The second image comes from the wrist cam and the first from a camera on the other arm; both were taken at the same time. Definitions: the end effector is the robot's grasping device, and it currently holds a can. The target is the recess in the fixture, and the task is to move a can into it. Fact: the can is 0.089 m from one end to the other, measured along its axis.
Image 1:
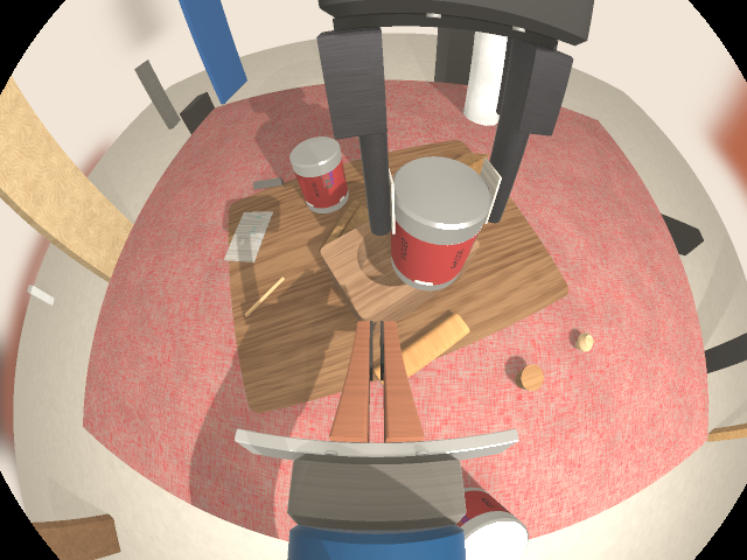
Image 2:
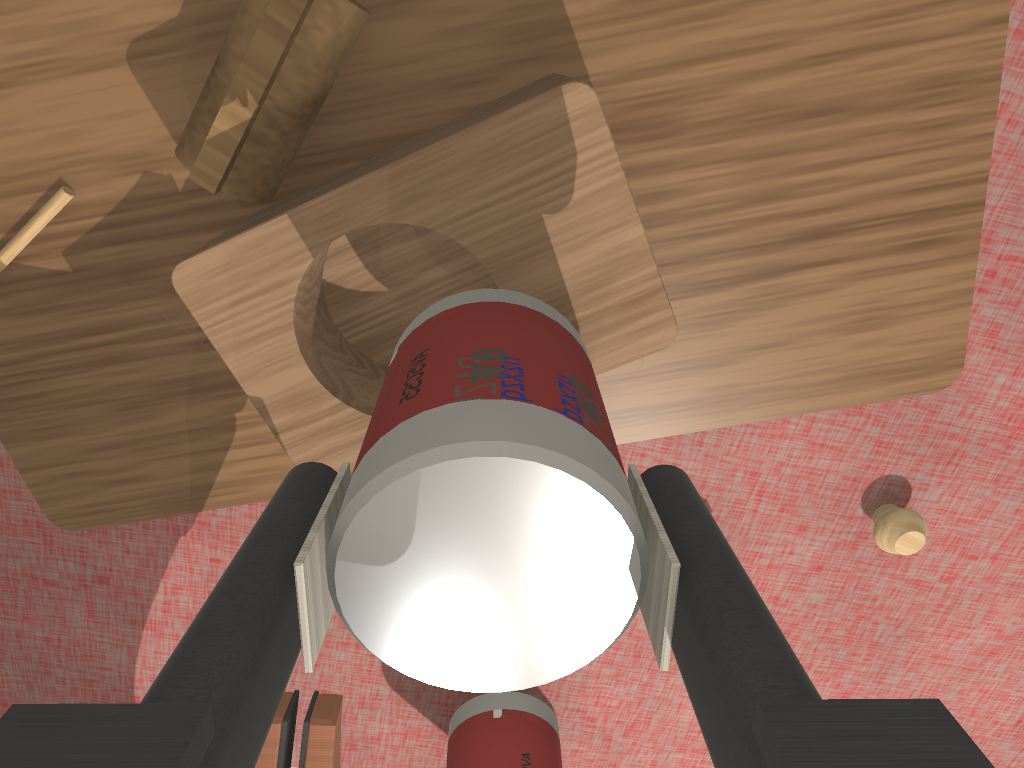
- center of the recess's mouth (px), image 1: [392, 253]
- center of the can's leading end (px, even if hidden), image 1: [426, 258]
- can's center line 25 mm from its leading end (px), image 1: [430, 243]
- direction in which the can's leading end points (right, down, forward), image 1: [0.05, 0.42, 0.91]
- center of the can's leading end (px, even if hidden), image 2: [491, 383]
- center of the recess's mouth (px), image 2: [401, 329]
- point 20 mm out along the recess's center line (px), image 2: [392, 355]
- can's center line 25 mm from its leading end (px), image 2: [490, 422]
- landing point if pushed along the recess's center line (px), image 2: [491, 372]
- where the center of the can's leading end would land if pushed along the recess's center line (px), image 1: [425, 263]
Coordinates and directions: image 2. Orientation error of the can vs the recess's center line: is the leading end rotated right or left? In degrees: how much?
0.0 deg
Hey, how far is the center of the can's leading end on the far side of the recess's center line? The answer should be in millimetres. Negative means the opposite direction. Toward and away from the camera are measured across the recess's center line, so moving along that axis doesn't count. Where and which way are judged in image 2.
10
